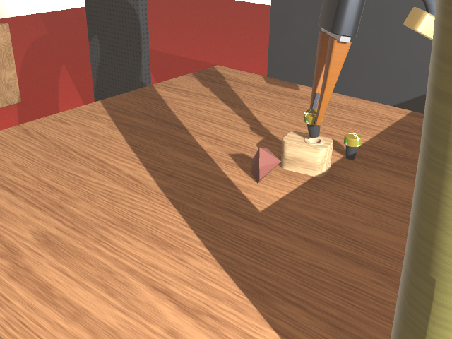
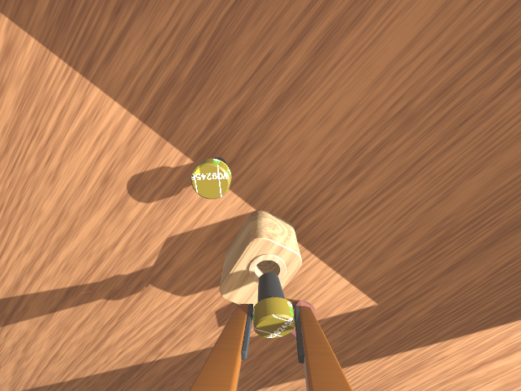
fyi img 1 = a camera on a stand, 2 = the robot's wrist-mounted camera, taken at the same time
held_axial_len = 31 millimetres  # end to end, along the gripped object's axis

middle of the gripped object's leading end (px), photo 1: (314, 135)
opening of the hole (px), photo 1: (314, 140)
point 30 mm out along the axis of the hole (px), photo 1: (316, 118)
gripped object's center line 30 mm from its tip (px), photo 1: (313, 113)
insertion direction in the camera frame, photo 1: [-0.02, 0.90, 0.44]
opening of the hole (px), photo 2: (267, 270)
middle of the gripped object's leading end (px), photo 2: (268, 279)
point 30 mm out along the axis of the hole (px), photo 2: (269, 307)
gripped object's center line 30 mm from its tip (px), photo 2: (274, 325)
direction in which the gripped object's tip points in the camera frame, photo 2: [-0.09, -0.57, 0.82]
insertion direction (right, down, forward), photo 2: [-0.01, -0.43, 0.90]
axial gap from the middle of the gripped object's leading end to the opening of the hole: 7.2 mm
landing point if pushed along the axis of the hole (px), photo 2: (268, 271)
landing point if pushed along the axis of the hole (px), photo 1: (313, 140)

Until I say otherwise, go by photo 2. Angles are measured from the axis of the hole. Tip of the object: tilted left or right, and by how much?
Left by 4°

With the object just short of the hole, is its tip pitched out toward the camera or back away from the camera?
Out toward the camera

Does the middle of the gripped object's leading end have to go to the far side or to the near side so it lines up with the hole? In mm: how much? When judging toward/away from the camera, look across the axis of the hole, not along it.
near side, 1.1 mm
